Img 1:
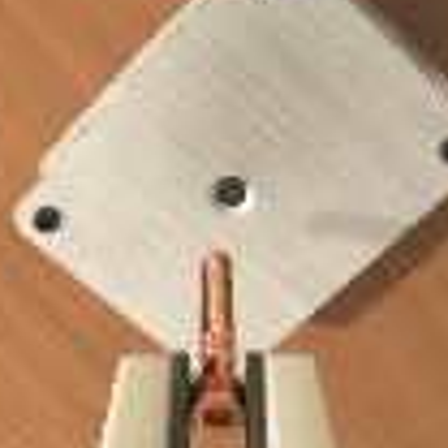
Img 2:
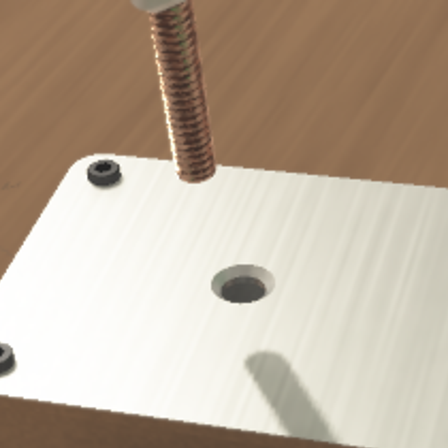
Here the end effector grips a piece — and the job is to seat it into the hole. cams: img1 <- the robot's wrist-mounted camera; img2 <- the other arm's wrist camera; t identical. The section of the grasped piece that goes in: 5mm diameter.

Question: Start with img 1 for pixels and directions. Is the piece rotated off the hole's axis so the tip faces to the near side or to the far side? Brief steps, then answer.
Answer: Tip at (216, 263)
30 mm back along its center line: (217, 384)
If it were straight, that would be at (206, 366)
The difference has a component of 17.6 px to the far side
At about 6.28 px/mm, that's 17.6 / 6.28 = 2.8 mm
Its tail end leans asin(2.8 / 30) = 5° that way, so its tip points to the near side
So: near side
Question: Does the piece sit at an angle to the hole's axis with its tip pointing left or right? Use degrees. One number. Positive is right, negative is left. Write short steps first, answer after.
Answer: Tip at (216, 263)
30 mm back along its center line: (217, 384)
If it were straight, that would be at (206, 366)
The difference has a component of 12.8 px right
At about 7.53 px/mm, that's 12.8 / 7.53 = 1.7 mm
Its tail end leans asin(1.7 / 30) = 3° that way, so its tip points left
So: -3
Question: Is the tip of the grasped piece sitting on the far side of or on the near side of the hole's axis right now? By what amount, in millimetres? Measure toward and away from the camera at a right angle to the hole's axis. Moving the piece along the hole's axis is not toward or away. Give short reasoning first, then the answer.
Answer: Img 1: tip at (216, 263), hole at (231, 194)
Img 2: tip at (196, 171), hole at (243, 283)
Let g be the gap along the axis, d the offset away from img 1's camera, and s the offset to the right in img 1
s ≈ -1.3 mm
In img 1 it looks 11.0 mm out along the axis: 0.39 g + 0.92 d + 0.01 s = 11.0
In img 2 it looks 13.4 mm out along the axis: 0.8 g - 0.22 d - 0.56 s = 13.4
Solving: g = 17.1 mm, d = 4.7 mm
So: far side, 4.7 mm
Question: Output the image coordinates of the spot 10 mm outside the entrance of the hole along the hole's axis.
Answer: (229, 218)
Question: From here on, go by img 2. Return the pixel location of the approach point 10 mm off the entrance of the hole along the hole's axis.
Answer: (239, 216)
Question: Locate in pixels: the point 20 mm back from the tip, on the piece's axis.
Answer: (173, 21)
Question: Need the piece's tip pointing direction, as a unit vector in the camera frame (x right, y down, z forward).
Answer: [0.14, 0.63, 0.76]
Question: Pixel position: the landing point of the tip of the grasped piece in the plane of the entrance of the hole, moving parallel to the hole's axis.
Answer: (205, 288)
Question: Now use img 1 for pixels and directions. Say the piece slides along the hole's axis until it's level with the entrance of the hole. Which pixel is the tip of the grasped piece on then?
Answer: (221, 218)
